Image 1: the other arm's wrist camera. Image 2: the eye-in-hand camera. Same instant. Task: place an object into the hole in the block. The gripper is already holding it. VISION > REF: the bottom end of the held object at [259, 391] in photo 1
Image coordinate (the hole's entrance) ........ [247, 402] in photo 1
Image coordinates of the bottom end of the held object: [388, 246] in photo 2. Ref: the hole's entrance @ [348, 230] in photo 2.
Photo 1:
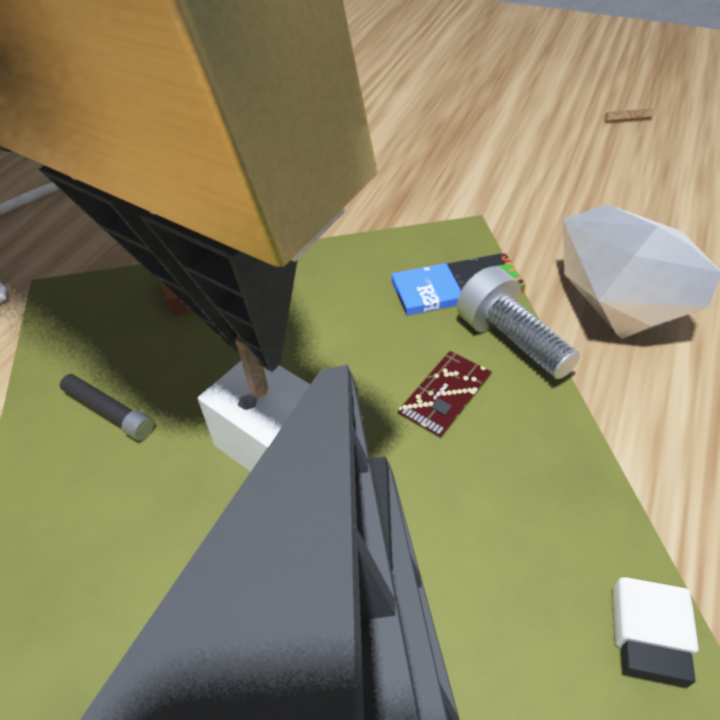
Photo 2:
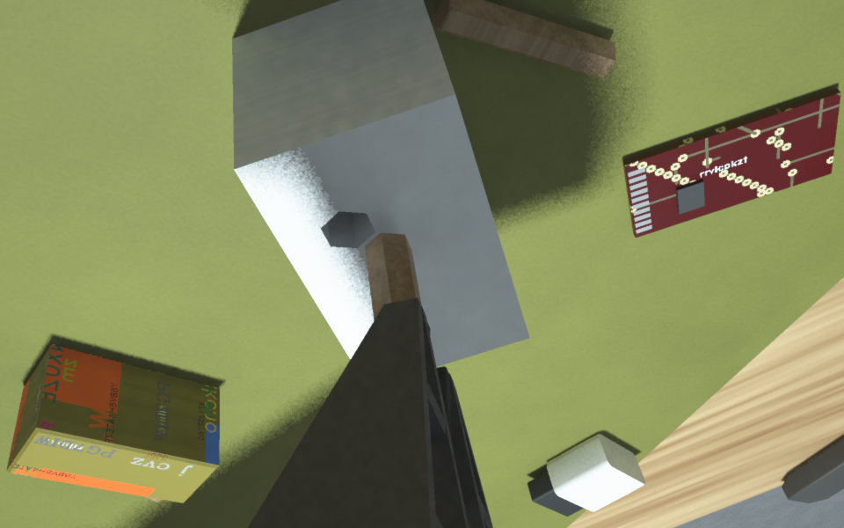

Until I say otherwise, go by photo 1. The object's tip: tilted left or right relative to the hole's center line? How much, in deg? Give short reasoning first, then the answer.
Tip at [259, 391]
20 mm back along its center line: [251, 359]
If it were straight, that would be at [251, 357]
The difference has a component of 0.8 px left
At about 2.78 px/mm, that's 0.8 / 2.78 = 0.3 mm
Its back end leans asin(0.3 / 20) = 1° that way, so its tip points right
So: Right, 1°

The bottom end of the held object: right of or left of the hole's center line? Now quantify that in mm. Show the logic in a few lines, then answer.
Tip at [259, 391], hole at [247, 402]
Gap along the axis ≈ 3.6 mm
Pushed straight in, it lands at [261, 396]
Its miss has a component of 14.3 px right
Scale that way ≈ 2.59 px/mm
Offset = 14.3 / 2.59 = 5.5 mm
So: Right, 5.5 mm

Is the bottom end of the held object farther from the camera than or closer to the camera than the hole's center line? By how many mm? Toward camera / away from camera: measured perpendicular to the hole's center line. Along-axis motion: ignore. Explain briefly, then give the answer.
Photo 1: tip at [259, 391], hole at [247, 402]
Photo 2: tip at [388, 246], hole at [348, 230]
Let g be the gap along the axis, d the offset away from photo 1's camera, and s the offset to the right in photo 1
s ≈ 5.5 mm
In photo 1 it looks 2.9 mm out along the axis: 0.63 g + 0.78 d - 0.01 s = 2.9
In photo 2 it looks 3.3 mm out along the axis: 0.69 g - 0.67 d + 0.27 s = 3.3
Solving: g = 3.5 mm, d = 0.9 mm
So: Farther, 0.9 mm

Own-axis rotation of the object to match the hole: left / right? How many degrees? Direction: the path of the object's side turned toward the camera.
0°

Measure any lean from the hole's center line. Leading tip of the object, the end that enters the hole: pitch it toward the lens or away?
Toward the lens

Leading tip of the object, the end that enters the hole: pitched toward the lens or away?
Away

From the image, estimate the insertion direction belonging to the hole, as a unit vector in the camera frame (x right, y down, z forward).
[0.03, 0.66, 0.75]

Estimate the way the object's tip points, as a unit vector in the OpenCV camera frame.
[0.03, 0.62, 0.78]

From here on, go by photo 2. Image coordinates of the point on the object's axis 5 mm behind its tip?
[391, 271]

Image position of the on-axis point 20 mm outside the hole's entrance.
[364, 332]

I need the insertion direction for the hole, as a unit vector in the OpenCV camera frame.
[-0.17, -0.71, 0.68]

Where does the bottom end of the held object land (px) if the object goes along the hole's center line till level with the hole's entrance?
[384, 230]

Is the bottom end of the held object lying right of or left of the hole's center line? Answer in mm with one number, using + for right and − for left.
5.5

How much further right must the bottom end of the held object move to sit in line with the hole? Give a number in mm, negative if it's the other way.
-5.5
